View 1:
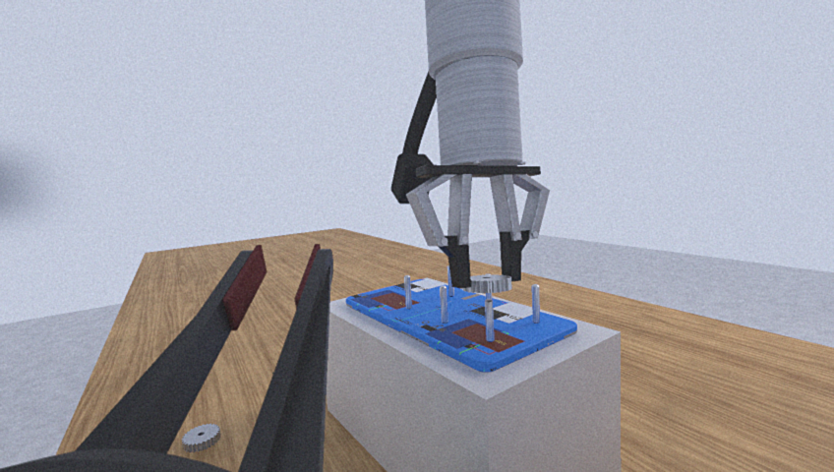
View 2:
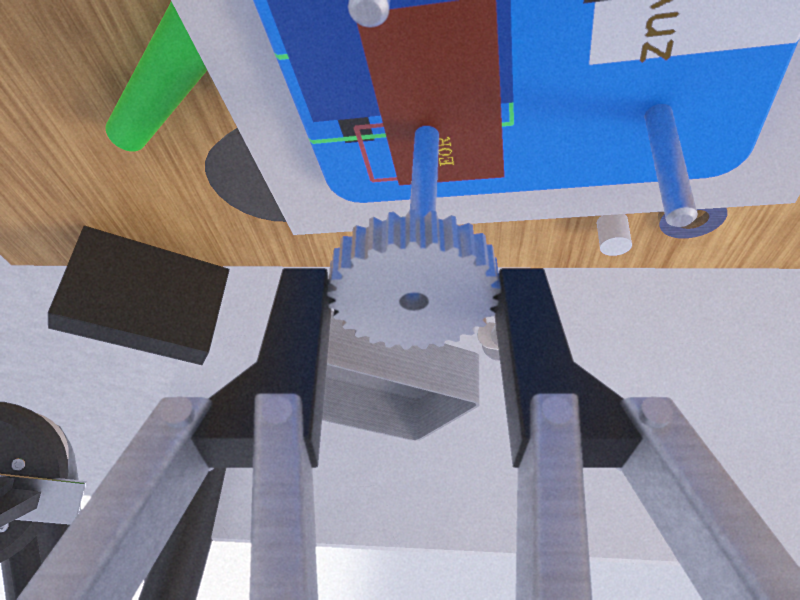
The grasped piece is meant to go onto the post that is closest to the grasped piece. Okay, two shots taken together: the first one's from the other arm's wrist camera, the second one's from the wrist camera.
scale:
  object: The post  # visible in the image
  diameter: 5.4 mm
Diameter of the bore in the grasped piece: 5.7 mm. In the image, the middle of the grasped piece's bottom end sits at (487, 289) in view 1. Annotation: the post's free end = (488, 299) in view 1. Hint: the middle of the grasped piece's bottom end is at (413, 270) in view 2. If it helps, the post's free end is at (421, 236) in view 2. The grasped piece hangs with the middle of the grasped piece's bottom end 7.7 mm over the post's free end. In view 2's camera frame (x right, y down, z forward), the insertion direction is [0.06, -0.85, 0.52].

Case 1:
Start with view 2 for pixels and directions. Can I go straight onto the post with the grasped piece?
No. Tilt the grasped piece's tail end 3° left and 7° to the far side, pivoting on its leading end. Move the grasped piece 1.2 mm right and 0.9 mm to the near side. Then push it straight on.
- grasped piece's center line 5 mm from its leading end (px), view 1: (486, 281)
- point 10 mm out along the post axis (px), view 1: (487, 285)
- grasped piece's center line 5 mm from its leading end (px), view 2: (413, 290)
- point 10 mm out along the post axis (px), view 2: (419, 278)
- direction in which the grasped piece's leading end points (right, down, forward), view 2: [0.00, -0.79, 0.61]
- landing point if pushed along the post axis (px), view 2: (415, 238)
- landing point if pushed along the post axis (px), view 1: (487, 300)
